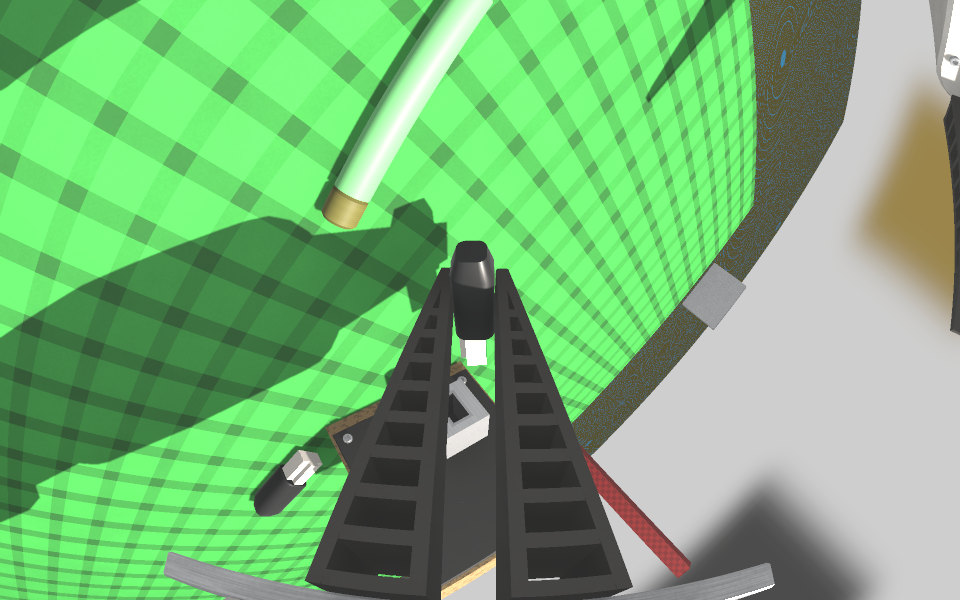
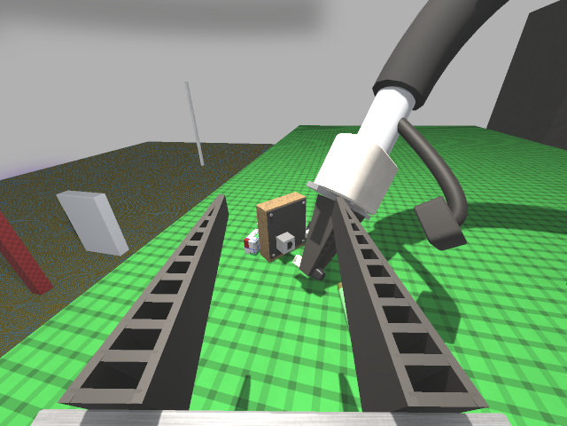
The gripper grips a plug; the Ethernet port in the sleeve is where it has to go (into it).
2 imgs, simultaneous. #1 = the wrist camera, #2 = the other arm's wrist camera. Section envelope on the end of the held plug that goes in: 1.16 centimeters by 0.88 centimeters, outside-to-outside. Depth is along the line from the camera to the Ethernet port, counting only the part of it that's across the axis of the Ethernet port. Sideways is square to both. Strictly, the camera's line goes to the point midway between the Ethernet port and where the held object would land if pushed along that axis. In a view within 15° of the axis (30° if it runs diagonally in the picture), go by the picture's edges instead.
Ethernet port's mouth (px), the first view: (453, 407)
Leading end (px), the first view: (477, 352)
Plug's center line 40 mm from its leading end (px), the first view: (472, 268)
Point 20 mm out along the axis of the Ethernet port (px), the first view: (451, 378)
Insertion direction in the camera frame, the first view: [-0.03, 0.72, 0.69]
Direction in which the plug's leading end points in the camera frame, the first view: [0.03, 0.69, 0.72]
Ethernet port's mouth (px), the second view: (289, 245)
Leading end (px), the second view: (295, 258)
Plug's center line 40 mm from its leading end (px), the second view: (318, 274)
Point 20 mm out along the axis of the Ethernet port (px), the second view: (298, 252)
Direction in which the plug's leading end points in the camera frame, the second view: [-0.66, -0.34, 0.67]
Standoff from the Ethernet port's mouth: 27.3 mm
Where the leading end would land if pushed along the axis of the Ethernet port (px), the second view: (283, 248)
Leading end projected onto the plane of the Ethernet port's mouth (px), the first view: (475, 394)
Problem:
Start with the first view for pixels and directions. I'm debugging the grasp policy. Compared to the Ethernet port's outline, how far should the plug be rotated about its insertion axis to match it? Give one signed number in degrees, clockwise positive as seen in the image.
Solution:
-35°
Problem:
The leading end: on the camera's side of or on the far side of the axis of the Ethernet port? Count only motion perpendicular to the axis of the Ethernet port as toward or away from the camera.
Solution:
Far side
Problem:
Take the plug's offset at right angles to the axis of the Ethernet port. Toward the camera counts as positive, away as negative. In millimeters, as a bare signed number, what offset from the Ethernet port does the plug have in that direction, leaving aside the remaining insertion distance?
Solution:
-6.3
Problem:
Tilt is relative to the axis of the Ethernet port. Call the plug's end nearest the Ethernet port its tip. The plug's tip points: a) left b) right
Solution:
b
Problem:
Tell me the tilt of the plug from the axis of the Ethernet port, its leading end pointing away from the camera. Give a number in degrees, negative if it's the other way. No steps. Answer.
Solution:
2
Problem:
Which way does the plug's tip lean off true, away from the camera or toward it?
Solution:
Away
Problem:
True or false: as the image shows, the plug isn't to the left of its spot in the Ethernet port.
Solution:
True
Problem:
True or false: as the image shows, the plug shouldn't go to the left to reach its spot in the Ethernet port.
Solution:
False
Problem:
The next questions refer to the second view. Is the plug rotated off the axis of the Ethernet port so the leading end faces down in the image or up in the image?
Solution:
Down
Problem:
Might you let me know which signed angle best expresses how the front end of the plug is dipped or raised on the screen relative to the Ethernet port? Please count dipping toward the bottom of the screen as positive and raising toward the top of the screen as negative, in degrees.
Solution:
+3°
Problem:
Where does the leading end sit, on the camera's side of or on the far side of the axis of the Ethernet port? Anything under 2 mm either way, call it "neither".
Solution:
Camera's side
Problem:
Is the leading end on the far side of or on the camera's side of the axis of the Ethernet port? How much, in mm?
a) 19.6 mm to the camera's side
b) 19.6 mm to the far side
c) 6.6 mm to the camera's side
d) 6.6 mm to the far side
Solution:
c
